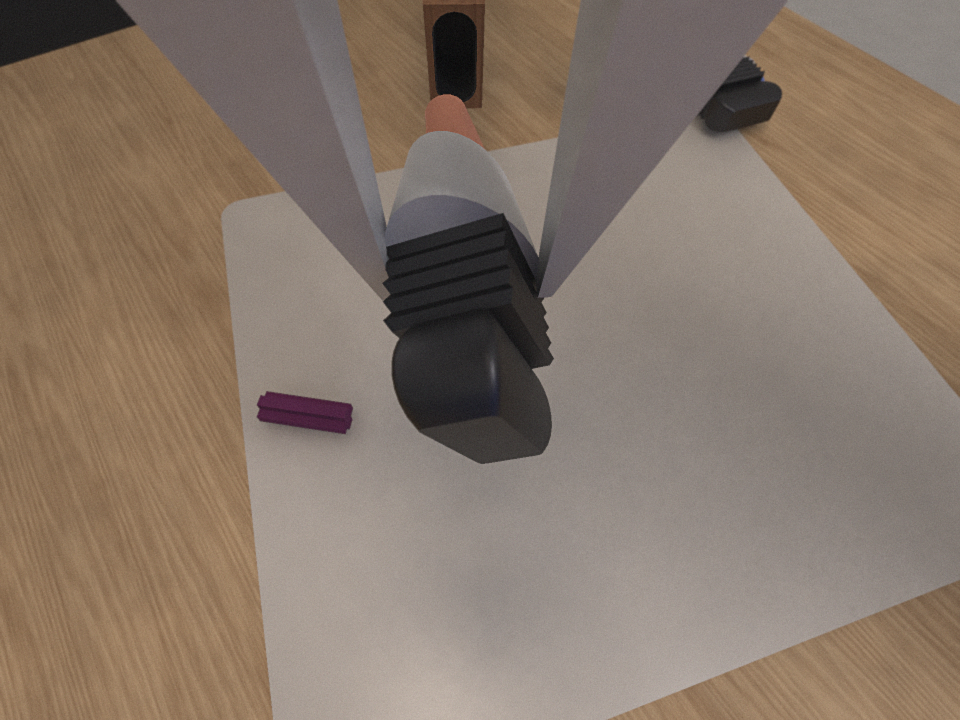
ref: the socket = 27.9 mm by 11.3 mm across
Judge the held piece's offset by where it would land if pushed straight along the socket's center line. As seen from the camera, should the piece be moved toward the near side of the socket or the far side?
far

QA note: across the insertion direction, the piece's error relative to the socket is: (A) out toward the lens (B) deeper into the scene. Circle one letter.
A

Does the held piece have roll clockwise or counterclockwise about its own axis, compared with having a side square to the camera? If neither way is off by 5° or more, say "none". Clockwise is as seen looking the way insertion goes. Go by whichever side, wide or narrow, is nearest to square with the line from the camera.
Counterclockwise

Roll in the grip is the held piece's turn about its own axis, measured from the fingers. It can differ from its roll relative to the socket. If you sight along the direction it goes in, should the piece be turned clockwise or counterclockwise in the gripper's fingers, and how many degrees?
Clockwise, 19 degrees

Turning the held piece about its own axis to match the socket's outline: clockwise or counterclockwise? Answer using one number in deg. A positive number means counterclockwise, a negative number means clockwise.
-20

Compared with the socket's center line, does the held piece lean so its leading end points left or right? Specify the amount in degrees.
Left, 3°
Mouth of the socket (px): (455, 61)
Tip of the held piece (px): (457, 134)
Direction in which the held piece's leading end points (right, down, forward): [-0.09, -0.92, 0.39]
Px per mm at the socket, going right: 3.5
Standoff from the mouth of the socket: 30.1 mm
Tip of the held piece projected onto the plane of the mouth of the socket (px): (454, 52)
